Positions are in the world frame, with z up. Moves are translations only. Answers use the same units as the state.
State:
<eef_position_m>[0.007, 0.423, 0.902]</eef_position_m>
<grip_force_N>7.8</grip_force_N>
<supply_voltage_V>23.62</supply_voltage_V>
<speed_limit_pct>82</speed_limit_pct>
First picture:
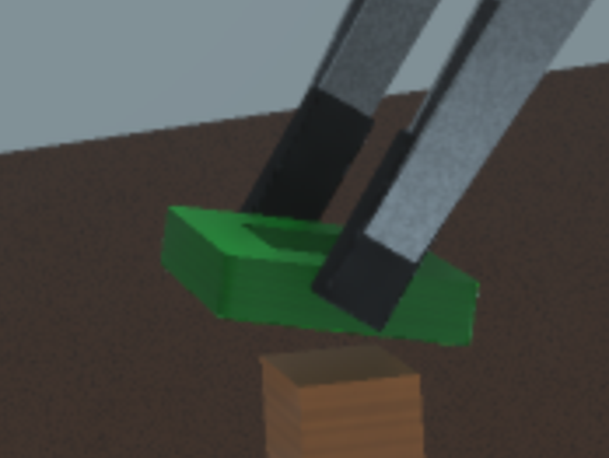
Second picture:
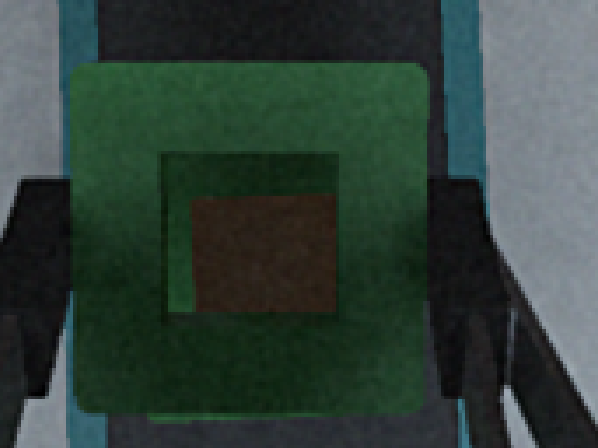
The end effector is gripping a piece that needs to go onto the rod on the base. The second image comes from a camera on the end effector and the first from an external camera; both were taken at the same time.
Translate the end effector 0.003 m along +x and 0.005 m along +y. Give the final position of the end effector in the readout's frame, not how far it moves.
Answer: [0.010, 0.428, 0.902]
